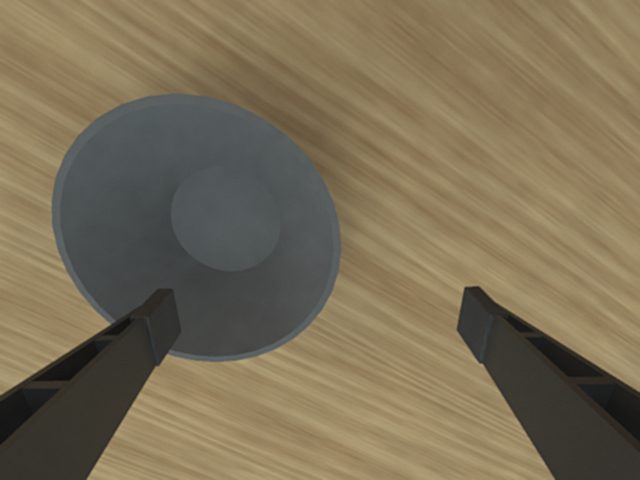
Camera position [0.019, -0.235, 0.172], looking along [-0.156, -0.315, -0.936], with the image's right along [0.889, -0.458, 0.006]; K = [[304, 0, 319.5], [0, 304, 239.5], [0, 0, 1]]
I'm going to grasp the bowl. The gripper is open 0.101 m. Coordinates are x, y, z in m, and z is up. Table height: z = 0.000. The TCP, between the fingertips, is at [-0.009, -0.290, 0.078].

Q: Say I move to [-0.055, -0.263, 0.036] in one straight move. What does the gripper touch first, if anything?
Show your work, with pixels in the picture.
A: Path of the gripper's tip: [319, 309] to [210, 255]
Height above the table: 0.078 m to 0.036 m
After 0.055 m, a finger hits the bowl at [338, 246].
Answer: The bowl
